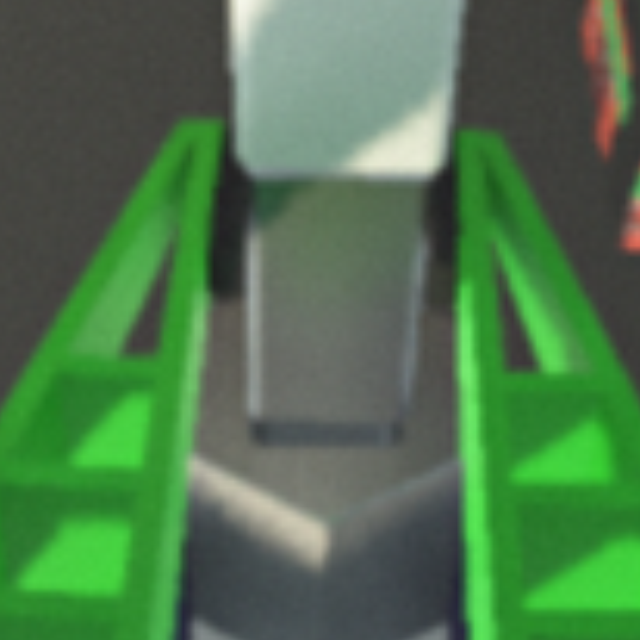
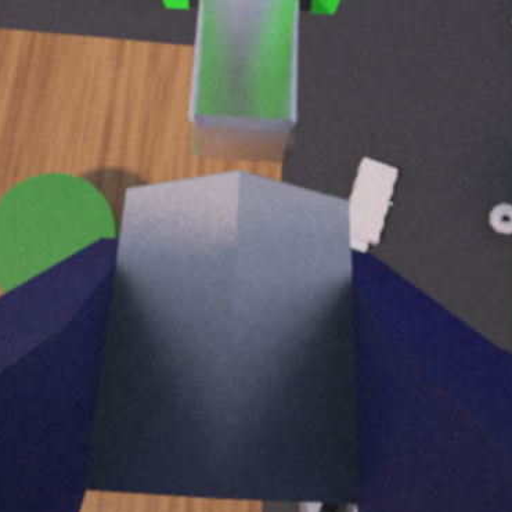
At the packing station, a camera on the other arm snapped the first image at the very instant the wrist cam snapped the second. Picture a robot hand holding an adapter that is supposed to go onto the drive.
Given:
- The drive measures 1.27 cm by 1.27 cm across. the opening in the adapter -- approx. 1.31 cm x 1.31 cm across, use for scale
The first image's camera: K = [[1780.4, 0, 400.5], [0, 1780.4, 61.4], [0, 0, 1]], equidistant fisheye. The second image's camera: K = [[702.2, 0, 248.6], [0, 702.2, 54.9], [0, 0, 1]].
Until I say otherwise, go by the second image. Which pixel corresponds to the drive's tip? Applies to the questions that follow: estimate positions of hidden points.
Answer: (241, 145)

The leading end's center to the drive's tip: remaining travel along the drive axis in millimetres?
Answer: 7.7 mm

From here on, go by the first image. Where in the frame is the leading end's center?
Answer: (326, 385)

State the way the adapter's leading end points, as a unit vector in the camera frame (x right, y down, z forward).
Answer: [0.05, -0.74, -0.68]

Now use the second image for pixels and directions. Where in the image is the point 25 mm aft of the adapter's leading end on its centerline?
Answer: (224, 450)

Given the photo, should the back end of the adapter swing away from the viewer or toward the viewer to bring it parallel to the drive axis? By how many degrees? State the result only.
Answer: Away, 2°

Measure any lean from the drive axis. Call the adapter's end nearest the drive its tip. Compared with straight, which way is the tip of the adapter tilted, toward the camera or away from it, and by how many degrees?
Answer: Away from the camera, 2°

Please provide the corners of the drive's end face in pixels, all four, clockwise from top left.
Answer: (196, 125), (288, 130), (282, 162), (199, 158)

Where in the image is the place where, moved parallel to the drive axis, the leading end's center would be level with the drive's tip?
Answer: (240, 154)

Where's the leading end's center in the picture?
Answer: (237, 213)

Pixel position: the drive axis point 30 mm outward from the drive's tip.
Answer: (226, 420)

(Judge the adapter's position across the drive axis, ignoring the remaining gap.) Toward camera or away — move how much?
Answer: 3.1 mm toward the camera.

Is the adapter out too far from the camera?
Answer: Yes

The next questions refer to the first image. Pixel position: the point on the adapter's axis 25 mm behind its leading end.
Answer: (320, 537)

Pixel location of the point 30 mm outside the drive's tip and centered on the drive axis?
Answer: (321, 541)

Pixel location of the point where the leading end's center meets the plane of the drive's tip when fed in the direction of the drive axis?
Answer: (328, 333)

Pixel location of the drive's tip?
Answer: (329, 363)
